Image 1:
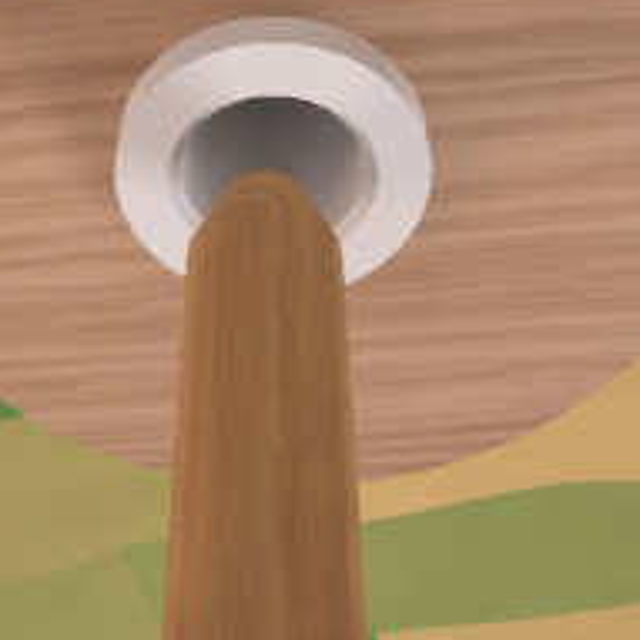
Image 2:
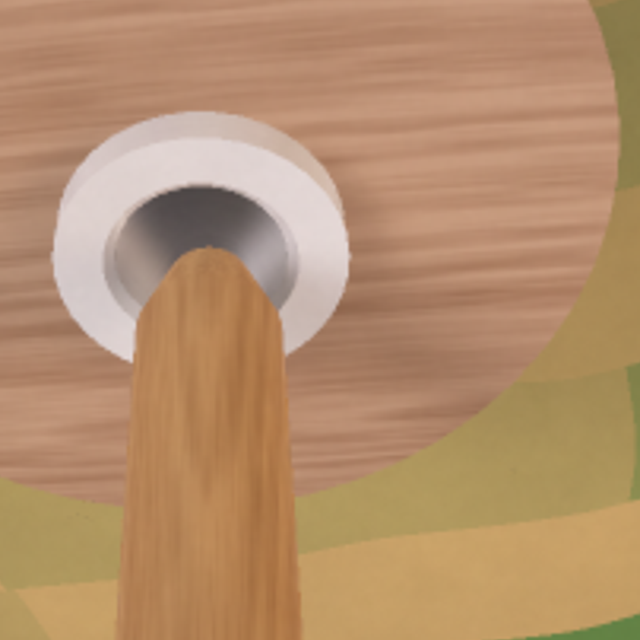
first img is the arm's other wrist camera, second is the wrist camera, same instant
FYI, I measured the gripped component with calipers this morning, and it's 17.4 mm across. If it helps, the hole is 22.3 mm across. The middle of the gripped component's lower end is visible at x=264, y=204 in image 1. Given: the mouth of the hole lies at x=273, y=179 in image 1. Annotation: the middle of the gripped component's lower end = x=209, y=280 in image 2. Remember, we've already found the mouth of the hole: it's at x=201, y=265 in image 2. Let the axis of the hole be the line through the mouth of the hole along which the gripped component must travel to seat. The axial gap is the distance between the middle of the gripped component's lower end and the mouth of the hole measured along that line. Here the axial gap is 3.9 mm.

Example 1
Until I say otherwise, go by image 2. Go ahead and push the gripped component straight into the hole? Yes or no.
Yes. It's lined up and straight, so slide it straight in.
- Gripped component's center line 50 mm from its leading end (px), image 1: x=264, y=545
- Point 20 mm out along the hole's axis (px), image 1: x=274, y=290
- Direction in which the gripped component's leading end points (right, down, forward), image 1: [0.00, -0.63, 0.77]
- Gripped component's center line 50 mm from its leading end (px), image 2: x=209, y=603
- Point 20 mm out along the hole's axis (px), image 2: x=200, y=371
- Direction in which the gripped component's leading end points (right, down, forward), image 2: [0.00, -0.63, 0.77]
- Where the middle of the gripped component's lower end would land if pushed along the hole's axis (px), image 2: x=209, y=261
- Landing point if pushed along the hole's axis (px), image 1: x=264, y=184
